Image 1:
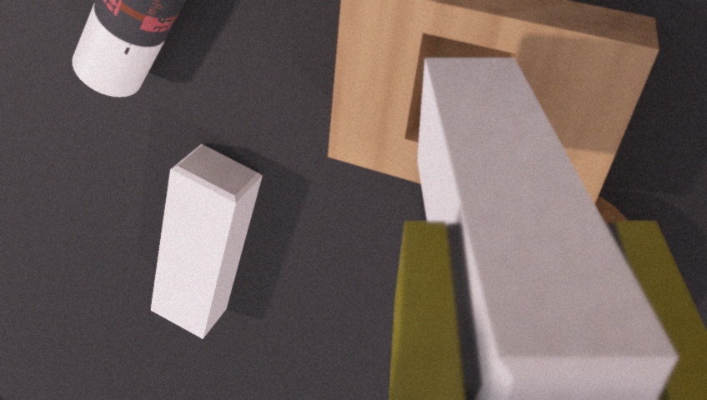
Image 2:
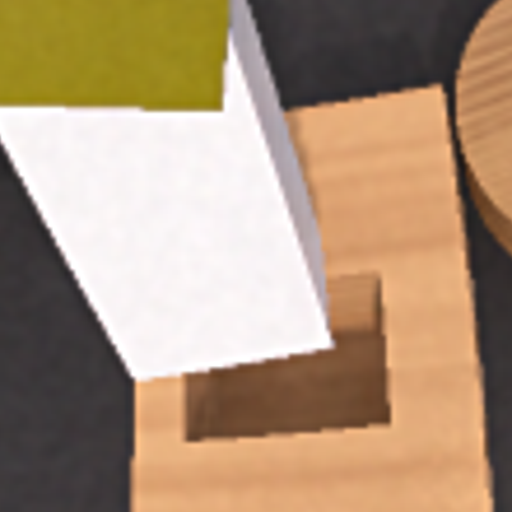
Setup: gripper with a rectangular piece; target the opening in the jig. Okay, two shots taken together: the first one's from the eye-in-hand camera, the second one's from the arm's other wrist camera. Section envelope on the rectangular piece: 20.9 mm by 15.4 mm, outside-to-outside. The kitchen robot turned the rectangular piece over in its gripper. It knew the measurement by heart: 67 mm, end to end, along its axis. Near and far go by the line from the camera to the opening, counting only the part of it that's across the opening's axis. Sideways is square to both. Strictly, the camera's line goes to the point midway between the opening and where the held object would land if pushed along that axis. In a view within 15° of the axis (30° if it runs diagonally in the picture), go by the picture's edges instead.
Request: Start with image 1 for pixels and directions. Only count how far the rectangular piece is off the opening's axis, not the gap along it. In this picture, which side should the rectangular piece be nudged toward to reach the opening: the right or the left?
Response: It should be nudged toward the left.
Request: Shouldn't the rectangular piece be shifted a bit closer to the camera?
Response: No
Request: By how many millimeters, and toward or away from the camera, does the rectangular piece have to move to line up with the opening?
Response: 4 mm away from the camera.
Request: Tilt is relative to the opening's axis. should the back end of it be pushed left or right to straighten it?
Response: left
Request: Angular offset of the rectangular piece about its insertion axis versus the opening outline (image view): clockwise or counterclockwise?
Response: counterclockwise
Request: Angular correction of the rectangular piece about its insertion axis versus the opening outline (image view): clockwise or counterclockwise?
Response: clockwise
